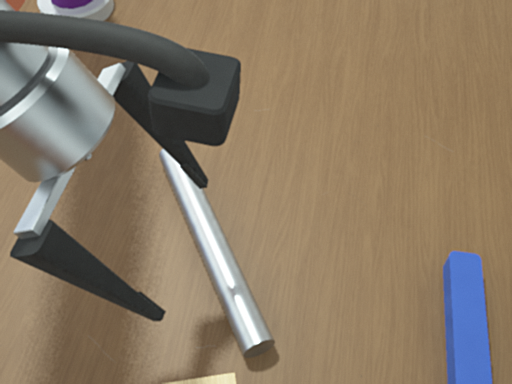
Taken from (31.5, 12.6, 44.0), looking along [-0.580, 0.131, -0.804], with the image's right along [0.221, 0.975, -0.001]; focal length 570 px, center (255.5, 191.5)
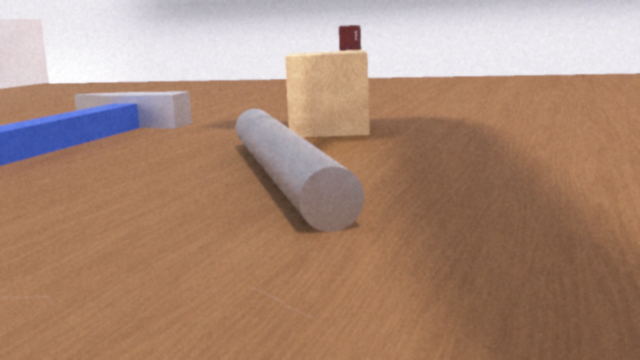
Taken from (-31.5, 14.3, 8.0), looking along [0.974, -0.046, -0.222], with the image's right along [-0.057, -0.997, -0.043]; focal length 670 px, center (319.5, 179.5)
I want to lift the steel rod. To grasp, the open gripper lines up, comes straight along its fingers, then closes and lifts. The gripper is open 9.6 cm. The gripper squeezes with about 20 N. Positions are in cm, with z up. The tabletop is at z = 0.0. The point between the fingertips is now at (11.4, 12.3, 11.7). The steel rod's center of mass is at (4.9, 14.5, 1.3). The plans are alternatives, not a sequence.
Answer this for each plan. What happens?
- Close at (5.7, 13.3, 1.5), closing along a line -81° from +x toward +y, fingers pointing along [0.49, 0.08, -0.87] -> It's held firmly, and lifts cleanly.
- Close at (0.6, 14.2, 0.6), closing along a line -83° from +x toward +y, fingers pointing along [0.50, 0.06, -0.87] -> It swings in the fingers, since they grip too far from its center of mass.
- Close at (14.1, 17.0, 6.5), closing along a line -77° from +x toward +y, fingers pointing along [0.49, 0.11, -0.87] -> The fingers miss it, and close on air.
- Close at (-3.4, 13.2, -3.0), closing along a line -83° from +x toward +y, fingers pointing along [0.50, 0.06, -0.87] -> A finger hits the table on the way in.
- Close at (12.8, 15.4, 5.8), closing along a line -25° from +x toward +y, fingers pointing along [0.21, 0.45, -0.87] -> The fingers miss it, and close on air.
